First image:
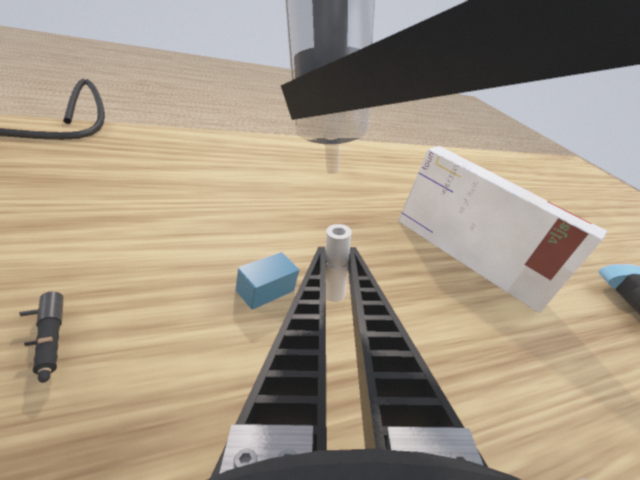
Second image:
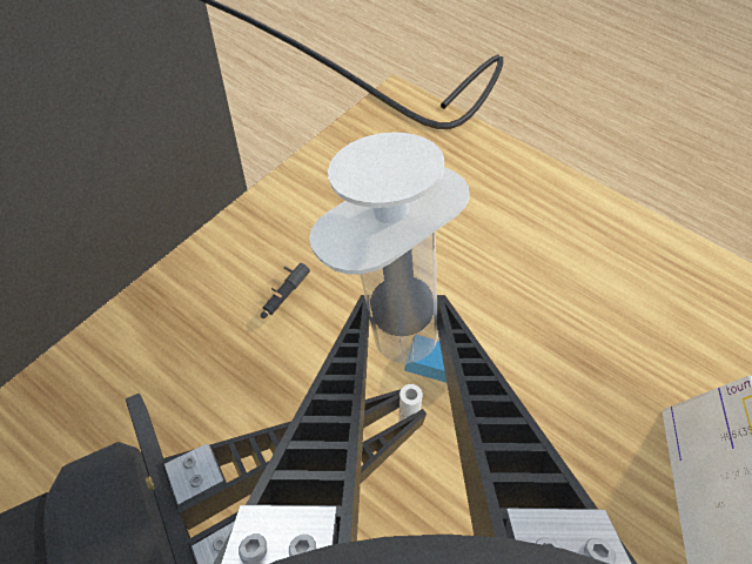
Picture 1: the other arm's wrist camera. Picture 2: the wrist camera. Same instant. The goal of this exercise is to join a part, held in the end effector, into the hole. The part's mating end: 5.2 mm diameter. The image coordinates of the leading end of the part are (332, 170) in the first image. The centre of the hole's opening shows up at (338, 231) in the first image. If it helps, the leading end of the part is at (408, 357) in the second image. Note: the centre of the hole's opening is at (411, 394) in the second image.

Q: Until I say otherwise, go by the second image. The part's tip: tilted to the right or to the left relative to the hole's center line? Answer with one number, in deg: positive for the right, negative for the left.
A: 6
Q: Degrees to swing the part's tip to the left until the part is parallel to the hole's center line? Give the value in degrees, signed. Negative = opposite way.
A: 6
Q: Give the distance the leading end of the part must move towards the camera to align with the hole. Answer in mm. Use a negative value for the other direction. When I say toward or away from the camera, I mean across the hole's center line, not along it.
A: 2.8
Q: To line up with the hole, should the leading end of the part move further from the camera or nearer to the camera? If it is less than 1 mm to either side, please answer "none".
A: nearer
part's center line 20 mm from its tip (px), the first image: (331, 116)
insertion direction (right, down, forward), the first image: [-0.03, 0.80, 0.60]
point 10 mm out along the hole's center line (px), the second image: (412, 383)
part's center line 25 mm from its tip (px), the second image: (404, 322)
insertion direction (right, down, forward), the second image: [0.02, 0.64, 0.76]
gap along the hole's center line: 26.4 mm
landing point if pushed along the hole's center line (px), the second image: (405, 387)
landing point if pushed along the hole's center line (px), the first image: (329, 231)
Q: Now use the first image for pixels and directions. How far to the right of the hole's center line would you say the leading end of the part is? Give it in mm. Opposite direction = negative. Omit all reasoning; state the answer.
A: -3.9
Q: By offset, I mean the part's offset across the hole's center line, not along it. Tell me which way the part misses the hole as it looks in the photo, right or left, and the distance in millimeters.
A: Left, 3.9 millimeters
